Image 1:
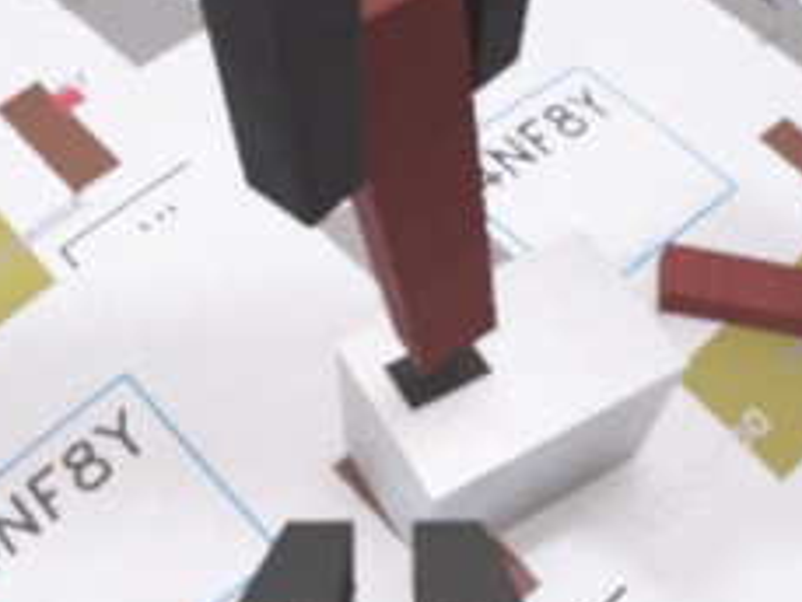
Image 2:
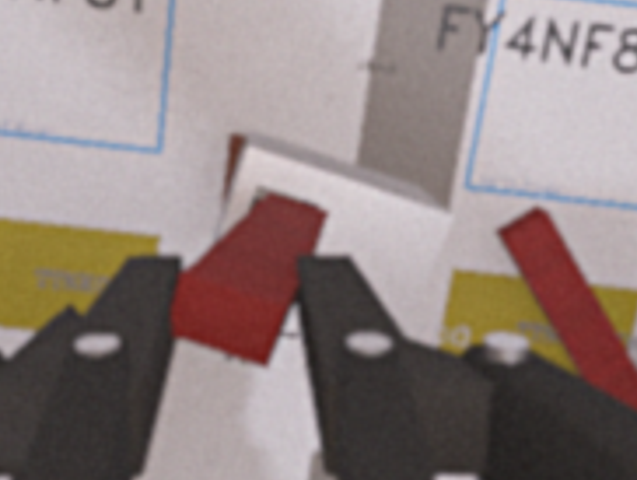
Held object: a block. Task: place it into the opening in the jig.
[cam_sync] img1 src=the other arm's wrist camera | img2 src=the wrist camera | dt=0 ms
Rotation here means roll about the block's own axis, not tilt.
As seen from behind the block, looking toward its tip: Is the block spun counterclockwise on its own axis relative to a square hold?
no
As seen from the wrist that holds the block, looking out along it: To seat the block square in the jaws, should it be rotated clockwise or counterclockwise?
counterclockwise
